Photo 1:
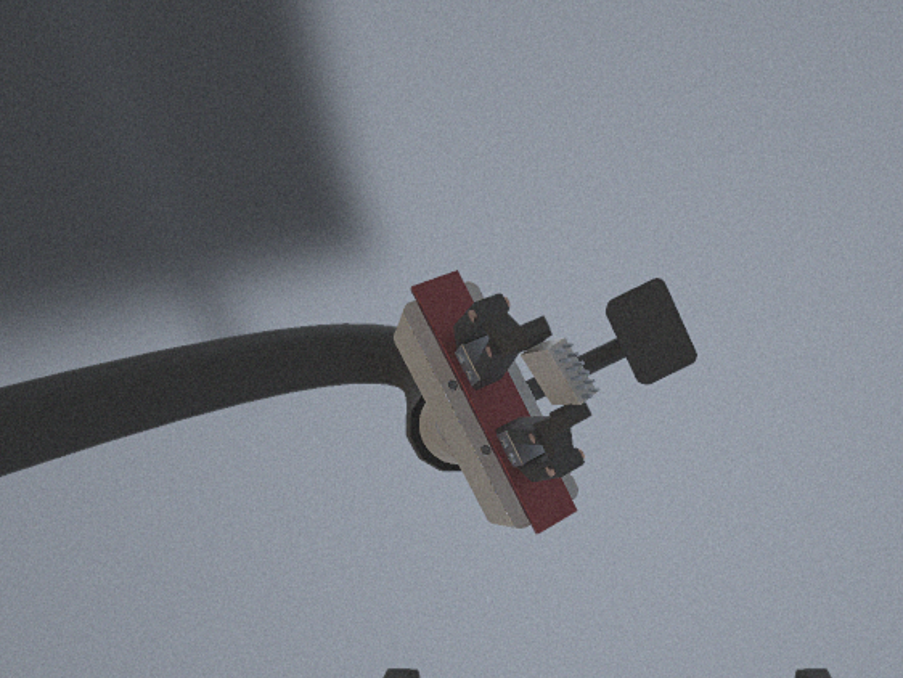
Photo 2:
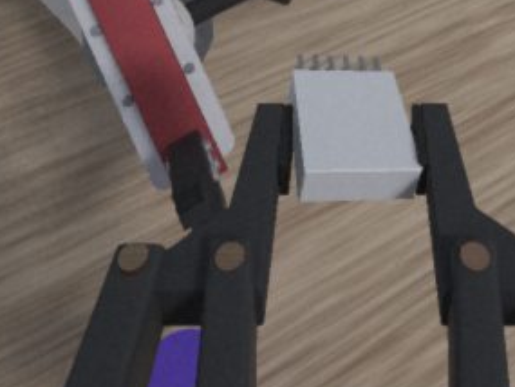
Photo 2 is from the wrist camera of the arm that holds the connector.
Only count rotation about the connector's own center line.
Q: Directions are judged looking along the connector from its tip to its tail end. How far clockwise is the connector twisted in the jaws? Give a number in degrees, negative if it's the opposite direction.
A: -9.9

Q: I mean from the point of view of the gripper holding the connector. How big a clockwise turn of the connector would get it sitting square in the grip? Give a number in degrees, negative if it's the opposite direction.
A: -9.9

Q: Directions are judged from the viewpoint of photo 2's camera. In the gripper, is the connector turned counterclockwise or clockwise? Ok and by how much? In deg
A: Clockwise, 9.9 deg

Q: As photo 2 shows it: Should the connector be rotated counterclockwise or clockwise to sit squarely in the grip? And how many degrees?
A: Counterclockwise, 9.9 deg

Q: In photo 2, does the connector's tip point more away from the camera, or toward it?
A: Away
